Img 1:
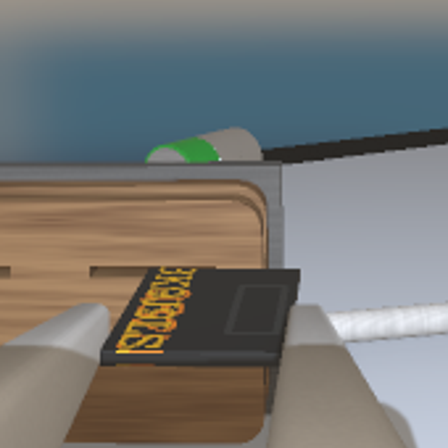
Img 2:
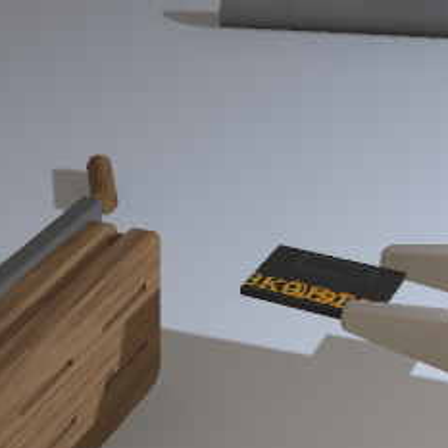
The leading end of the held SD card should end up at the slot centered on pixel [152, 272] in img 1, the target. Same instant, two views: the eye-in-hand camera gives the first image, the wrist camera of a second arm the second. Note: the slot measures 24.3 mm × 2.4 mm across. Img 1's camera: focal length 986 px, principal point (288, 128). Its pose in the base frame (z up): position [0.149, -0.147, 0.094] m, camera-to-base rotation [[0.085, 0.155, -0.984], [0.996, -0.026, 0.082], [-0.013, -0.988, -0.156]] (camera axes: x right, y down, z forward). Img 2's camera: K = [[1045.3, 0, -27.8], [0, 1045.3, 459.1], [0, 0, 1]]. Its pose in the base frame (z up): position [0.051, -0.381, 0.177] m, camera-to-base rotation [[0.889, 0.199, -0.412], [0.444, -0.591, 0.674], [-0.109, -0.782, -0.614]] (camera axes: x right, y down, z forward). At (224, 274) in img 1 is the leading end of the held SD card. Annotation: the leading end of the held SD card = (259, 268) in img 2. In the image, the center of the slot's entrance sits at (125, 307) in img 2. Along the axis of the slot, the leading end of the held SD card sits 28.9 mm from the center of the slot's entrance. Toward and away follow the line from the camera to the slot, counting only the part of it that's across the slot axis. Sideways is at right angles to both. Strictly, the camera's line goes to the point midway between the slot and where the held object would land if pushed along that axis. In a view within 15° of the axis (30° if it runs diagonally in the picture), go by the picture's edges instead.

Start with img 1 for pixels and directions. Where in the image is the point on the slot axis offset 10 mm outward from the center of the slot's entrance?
(143, 289)
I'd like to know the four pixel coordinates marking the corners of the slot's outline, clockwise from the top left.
(89, 266), (216, 266), (216, 278), (89, 278)
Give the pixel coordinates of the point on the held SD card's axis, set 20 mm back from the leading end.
(206, 323)
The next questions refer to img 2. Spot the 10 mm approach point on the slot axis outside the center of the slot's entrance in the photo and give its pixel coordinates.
(160, 315)
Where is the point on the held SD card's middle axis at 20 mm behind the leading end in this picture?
(338, 287)
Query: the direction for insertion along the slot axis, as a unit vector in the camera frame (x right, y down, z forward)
[-0.83, -0.27, 0.49]
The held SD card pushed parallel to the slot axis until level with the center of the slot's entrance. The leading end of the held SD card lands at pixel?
(154, 248)
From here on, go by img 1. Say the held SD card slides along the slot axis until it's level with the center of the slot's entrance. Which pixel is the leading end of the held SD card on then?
(240, 227)
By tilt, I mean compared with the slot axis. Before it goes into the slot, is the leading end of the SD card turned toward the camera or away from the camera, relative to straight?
toward
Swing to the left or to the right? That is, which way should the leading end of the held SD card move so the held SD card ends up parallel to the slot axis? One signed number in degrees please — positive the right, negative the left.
0
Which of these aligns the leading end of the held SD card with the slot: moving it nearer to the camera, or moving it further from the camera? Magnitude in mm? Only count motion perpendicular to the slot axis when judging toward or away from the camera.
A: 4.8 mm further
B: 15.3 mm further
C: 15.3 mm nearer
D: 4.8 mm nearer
B
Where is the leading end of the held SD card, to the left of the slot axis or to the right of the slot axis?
right
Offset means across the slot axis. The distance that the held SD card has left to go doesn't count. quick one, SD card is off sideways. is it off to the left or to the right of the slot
to the right
